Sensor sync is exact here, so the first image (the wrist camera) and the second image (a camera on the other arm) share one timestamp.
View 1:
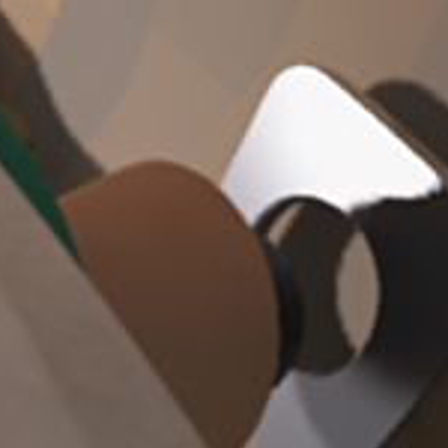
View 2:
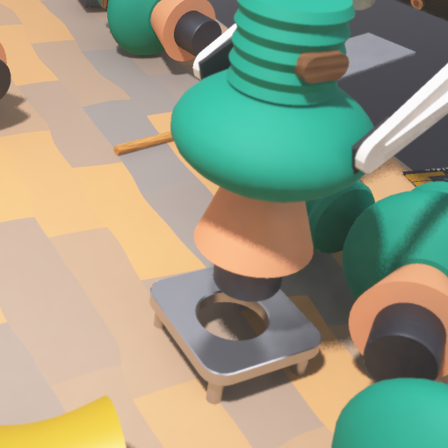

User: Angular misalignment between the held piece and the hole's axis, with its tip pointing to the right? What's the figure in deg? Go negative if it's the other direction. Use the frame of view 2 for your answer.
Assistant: 1

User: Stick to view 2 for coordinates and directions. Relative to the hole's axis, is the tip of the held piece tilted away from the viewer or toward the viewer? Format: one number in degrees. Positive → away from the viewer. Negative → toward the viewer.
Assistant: -1
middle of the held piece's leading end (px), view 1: (239, 312)
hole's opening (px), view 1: (303, 286)
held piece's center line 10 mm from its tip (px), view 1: (185, 319)
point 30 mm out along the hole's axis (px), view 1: (148, 305)
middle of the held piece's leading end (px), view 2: (246, 281)
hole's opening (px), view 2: (232, 314)
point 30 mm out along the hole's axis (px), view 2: (246, 239)
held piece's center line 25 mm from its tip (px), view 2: (258, 214)
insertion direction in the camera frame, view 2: [-0.11, 0.82, 0.56]
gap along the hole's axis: 14 mm
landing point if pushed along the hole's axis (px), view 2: (239, 315)
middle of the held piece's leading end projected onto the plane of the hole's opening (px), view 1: (306, 303)
